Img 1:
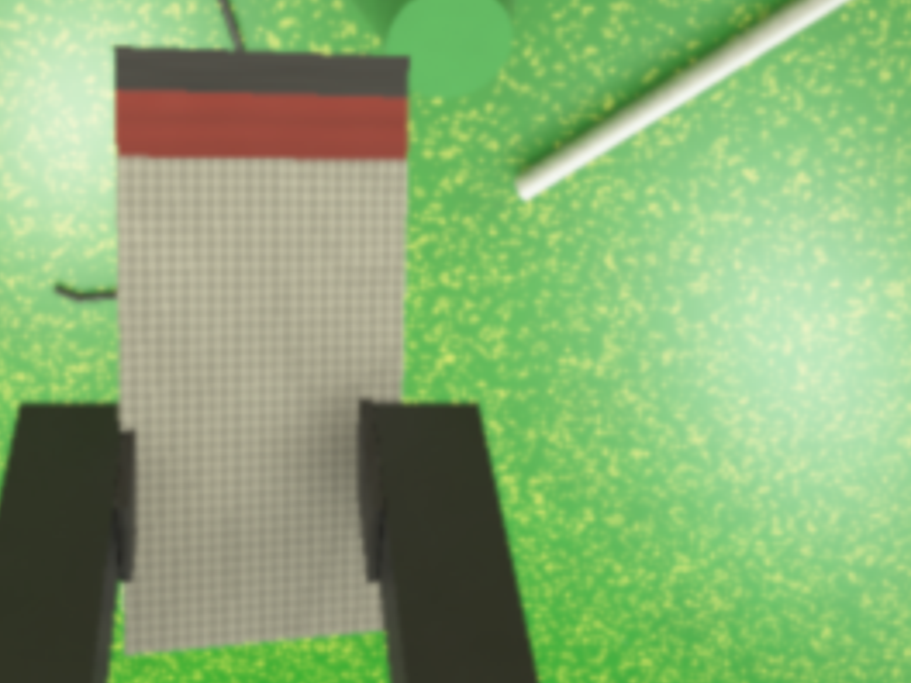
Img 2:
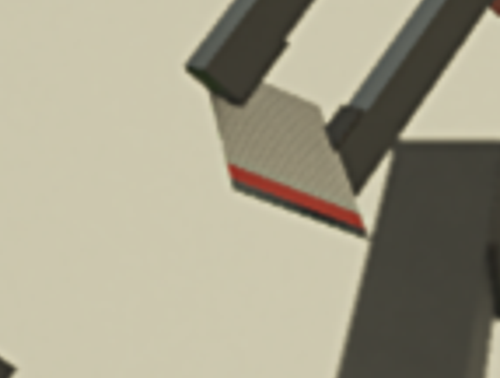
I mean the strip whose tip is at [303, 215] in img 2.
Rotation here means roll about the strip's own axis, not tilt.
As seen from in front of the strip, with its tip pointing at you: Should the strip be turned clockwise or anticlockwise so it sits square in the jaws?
clockwise
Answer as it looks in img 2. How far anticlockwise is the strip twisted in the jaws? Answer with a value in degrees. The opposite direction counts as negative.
18
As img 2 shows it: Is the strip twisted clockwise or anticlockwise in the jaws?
anticlockwise
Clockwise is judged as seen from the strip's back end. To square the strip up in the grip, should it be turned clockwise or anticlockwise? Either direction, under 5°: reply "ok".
anticlockwise
